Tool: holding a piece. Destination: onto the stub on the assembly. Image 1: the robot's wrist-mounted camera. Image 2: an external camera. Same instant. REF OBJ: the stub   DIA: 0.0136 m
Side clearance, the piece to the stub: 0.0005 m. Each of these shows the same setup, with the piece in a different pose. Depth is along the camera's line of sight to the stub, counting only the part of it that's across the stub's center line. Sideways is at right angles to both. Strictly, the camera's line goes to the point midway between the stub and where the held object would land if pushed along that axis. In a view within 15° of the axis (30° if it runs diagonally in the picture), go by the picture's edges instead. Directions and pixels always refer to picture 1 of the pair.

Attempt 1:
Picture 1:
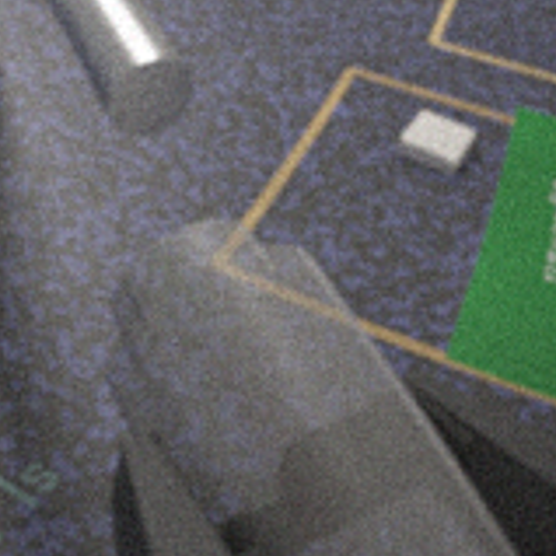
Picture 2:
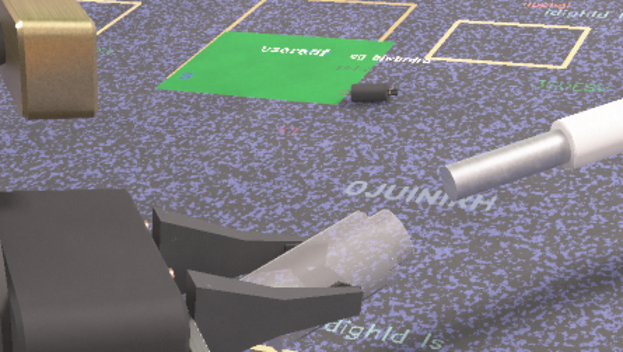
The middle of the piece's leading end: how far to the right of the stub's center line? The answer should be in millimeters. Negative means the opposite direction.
-8.1

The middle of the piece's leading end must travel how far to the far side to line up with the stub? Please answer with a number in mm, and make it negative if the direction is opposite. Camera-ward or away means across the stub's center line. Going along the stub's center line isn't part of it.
-11.2

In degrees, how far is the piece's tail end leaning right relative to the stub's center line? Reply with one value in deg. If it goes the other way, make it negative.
3.9
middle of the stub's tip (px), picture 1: [151, 98]

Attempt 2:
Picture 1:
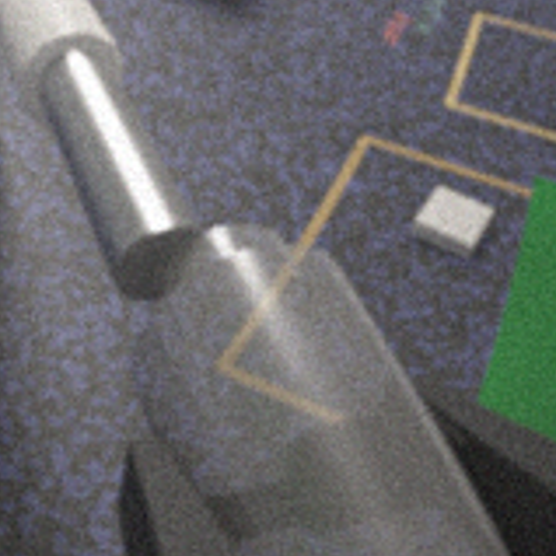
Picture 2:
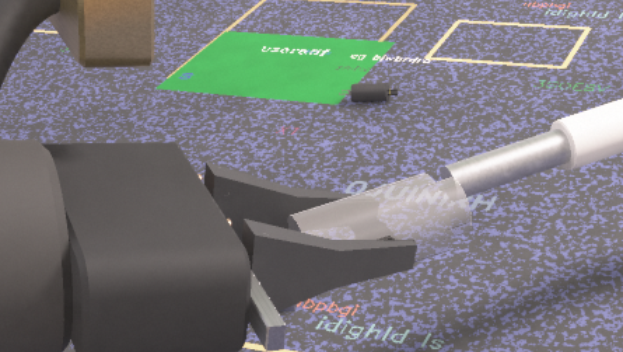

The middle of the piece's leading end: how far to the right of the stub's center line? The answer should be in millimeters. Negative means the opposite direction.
5.5

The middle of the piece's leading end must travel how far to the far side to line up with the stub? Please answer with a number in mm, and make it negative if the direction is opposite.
-8.3

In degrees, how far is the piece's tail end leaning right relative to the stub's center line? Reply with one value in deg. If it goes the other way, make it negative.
-1.4
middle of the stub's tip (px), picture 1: [162, 264]
